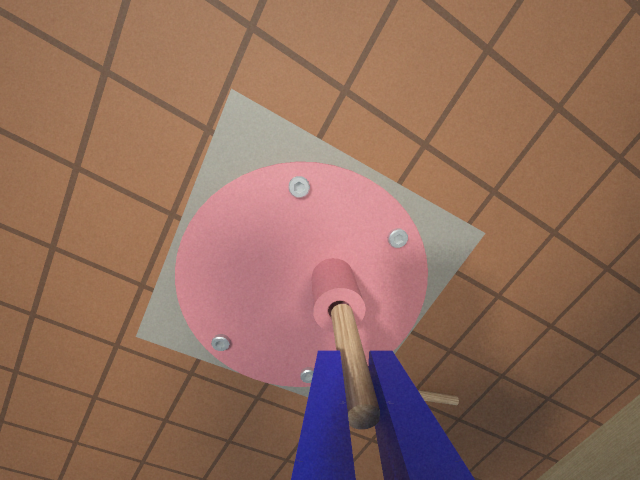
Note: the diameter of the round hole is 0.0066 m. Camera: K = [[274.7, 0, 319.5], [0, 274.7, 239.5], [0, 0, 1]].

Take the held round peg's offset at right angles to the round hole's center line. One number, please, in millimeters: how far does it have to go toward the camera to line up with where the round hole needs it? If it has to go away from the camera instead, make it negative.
+0.8 mm

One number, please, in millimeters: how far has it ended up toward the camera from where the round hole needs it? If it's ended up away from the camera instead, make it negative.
-0.8 mm
